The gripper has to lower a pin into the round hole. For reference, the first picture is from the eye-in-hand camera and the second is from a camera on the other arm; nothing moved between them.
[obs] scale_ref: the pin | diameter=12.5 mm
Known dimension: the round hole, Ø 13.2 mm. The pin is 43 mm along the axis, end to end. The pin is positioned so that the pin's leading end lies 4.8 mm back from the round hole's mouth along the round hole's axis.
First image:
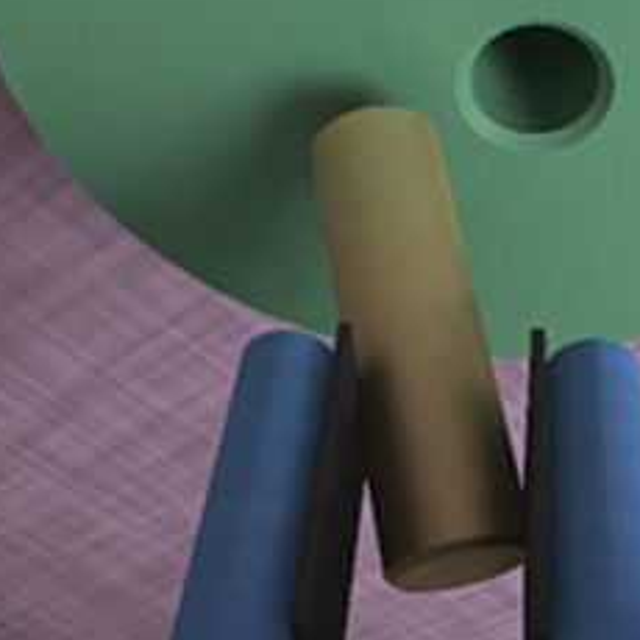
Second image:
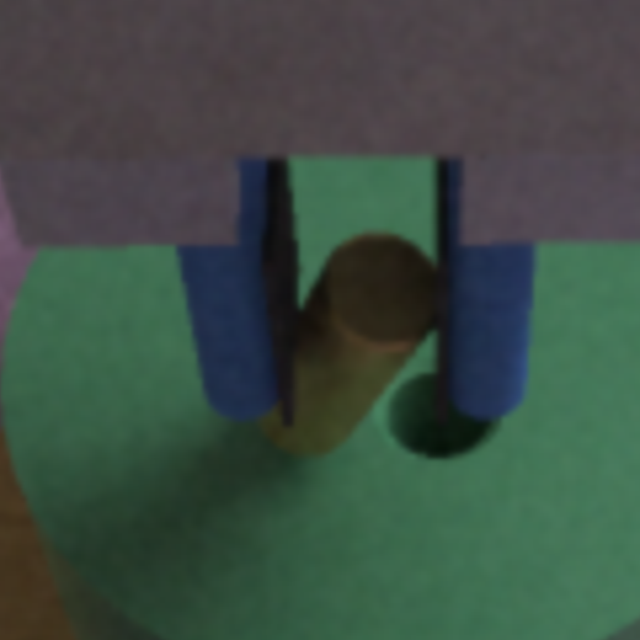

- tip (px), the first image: (372, 139)
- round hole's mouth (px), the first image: (534, 88)
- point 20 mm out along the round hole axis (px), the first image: (536, 214)
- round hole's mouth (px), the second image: (438, 407)
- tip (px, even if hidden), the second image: (305, 407)
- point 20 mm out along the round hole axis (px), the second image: (438, 305)
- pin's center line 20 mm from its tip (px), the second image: (338, 358)
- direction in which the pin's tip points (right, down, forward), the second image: [-0.23, 0.19, 0.95]
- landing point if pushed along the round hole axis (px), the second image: (308, 430)
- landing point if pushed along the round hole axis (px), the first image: (377, 112)

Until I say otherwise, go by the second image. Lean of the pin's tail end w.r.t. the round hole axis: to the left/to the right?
right

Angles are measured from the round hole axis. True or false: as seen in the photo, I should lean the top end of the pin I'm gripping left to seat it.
True

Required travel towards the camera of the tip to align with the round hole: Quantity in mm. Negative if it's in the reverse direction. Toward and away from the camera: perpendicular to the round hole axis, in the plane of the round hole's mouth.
-2.4

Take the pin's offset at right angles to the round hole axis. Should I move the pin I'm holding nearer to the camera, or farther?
I should move it farther.

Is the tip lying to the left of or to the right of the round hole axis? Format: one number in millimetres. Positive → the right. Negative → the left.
-16.1

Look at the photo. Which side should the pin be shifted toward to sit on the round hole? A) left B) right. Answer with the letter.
B

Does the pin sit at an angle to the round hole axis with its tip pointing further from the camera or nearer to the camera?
further

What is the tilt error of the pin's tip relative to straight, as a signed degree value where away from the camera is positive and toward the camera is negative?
+20.3°

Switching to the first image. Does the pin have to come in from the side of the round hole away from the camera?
Yes

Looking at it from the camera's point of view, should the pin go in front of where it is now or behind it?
front
